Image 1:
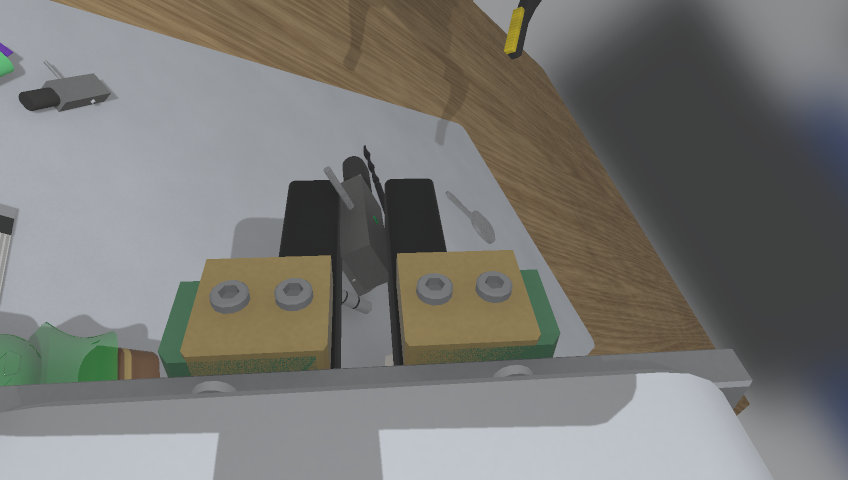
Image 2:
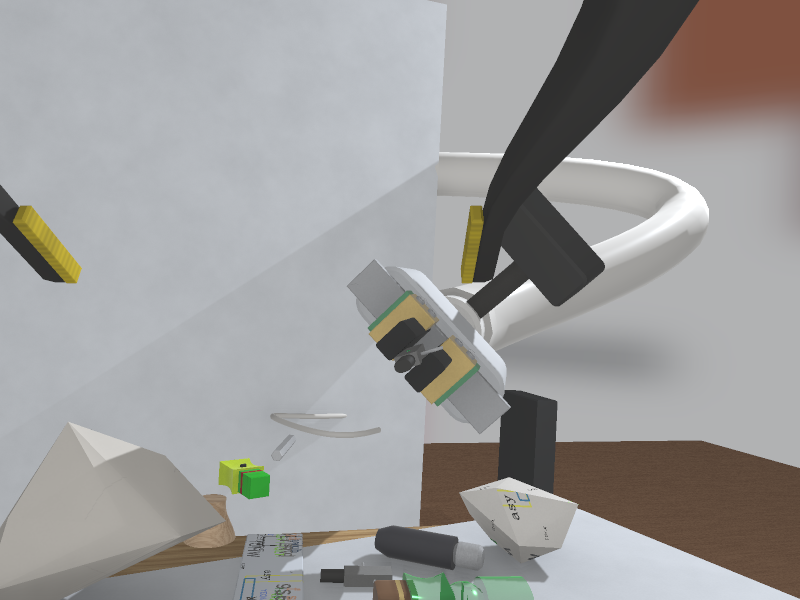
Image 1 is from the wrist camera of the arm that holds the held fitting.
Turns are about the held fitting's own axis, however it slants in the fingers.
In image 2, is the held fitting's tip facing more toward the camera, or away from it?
toward
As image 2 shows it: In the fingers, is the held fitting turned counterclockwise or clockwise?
clockwise
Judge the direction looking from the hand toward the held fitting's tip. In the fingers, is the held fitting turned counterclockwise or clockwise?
counterclockwise
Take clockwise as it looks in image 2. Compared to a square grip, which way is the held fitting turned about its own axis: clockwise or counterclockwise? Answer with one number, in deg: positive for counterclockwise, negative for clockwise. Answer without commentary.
-25
